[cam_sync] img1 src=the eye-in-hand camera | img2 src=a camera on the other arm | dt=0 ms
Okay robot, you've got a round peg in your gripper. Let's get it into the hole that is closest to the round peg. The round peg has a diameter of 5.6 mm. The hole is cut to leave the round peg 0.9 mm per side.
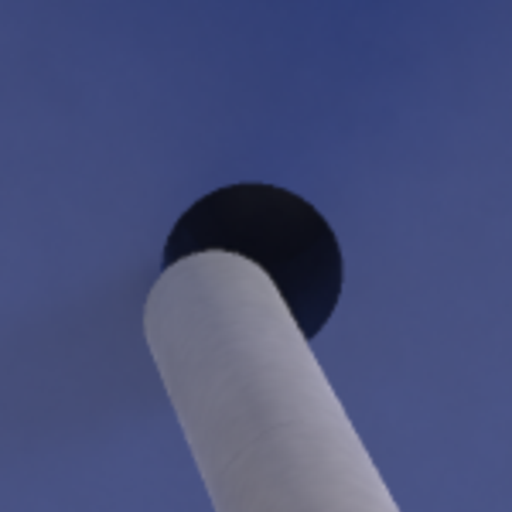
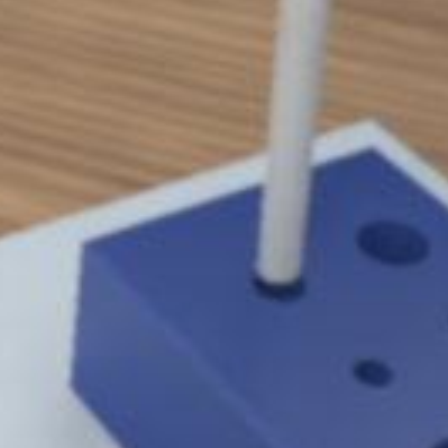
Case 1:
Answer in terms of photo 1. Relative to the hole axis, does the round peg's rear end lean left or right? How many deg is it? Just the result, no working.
right, 7.4°
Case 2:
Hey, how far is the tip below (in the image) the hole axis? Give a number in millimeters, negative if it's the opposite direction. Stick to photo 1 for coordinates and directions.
1.7
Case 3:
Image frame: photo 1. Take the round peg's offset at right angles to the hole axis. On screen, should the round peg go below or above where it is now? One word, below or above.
above
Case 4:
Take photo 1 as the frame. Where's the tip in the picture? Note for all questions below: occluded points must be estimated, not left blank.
(212,316)
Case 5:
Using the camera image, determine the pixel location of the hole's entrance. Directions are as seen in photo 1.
(252,271)
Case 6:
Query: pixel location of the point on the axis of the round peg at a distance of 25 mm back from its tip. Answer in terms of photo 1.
(291,483)
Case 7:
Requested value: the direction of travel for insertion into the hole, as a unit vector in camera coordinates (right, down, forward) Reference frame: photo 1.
[-0.03, -0.24, 0.97]
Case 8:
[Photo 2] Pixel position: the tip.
(278,270)
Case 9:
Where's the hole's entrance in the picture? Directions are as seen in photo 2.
(279,284)
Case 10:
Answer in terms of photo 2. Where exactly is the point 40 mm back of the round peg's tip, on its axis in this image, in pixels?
(303,18)
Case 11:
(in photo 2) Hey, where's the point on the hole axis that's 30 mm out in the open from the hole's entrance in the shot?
(319,91)
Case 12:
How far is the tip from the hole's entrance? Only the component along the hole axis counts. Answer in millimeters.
0.5 mm
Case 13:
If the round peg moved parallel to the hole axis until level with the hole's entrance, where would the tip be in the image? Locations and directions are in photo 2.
(278,273)
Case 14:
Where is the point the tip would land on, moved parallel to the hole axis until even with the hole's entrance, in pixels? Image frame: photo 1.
(212,313)
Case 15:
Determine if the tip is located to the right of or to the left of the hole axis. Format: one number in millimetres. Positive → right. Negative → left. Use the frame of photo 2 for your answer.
-0.5
